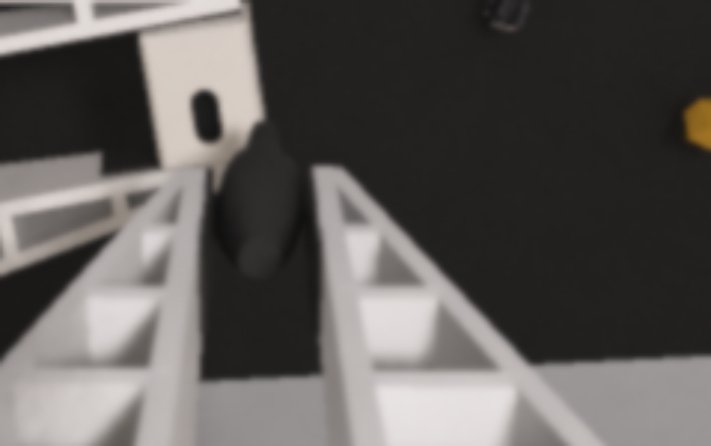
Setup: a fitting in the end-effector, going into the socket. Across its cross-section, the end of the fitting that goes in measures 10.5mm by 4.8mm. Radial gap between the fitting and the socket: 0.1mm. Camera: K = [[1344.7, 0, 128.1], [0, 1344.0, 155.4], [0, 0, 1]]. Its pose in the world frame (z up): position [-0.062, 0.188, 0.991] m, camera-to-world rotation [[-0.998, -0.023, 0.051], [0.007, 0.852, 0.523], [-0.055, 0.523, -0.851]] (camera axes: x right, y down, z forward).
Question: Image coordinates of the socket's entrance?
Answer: (206, 117)

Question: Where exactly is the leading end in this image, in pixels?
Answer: (259, 147)

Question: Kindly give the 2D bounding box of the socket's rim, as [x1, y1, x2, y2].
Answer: [191, 90, 222, 143]

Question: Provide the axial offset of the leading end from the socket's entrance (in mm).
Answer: 23.9 mm

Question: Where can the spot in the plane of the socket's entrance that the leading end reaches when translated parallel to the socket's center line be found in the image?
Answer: (258, 101)

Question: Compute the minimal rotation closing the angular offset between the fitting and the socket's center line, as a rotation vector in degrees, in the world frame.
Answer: [0, 0, 0]

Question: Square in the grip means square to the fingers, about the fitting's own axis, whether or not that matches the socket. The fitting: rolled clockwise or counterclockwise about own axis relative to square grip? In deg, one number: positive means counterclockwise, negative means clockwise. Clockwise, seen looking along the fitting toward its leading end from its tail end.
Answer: -17

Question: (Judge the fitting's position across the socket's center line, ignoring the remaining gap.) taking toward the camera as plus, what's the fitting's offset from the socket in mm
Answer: +3.5 mm

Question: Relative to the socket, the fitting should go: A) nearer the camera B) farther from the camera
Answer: B

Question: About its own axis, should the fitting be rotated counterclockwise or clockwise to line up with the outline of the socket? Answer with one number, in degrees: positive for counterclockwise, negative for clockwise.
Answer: 24

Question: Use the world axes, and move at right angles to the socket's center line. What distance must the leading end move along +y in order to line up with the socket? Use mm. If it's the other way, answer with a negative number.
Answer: 3.4

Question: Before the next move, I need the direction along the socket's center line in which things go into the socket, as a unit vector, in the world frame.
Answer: [-0.03, 0.18, -0.98]
